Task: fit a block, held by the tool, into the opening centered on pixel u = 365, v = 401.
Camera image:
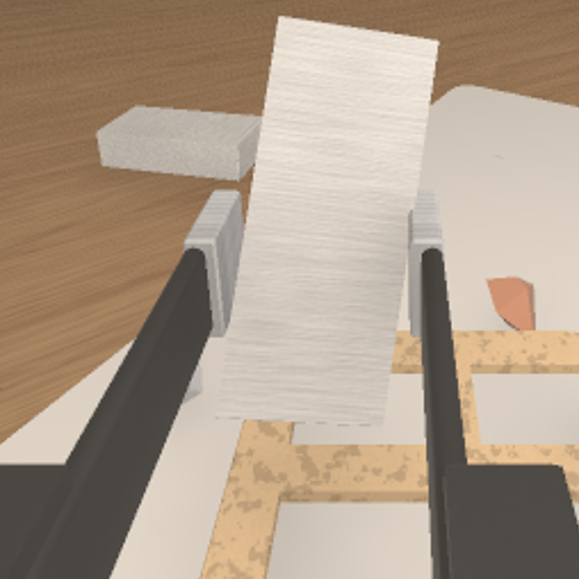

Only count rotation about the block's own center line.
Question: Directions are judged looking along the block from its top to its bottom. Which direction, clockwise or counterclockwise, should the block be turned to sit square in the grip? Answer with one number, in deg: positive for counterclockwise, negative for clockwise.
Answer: -9
